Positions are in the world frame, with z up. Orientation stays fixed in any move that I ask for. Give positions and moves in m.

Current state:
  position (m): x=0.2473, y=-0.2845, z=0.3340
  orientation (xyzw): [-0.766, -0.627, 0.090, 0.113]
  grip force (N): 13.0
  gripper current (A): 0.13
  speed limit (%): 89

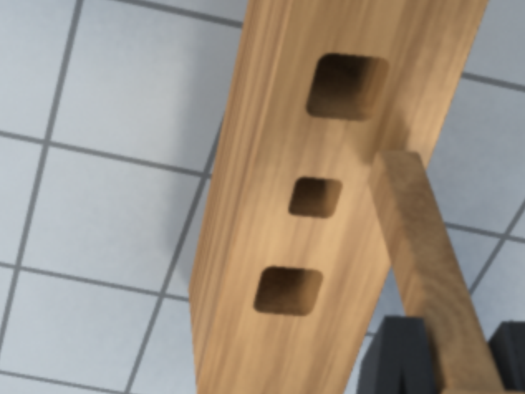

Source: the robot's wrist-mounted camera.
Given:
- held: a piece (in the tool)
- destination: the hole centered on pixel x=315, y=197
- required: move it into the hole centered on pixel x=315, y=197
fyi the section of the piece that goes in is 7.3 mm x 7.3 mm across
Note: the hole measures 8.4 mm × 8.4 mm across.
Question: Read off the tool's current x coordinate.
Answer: 0.2473 m
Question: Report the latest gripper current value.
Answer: 0.13 A
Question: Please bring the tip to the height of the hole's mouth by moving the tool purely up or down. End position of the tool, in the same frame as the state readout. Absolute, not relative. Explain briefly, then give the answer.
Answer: Now at x=0.2473, y=-0.2845, z=0.3340
Move by x=0.0000, y=0.0000, z=-0.0035
x: 0.2473 + 0.0000 = 0.2473
y: -0.2845 + 0.0000 = -0.2845
z: 0.3340 - 0.0035 = 0.3305
Answer: x=0.2473, y=-0.2845, z=0.3305
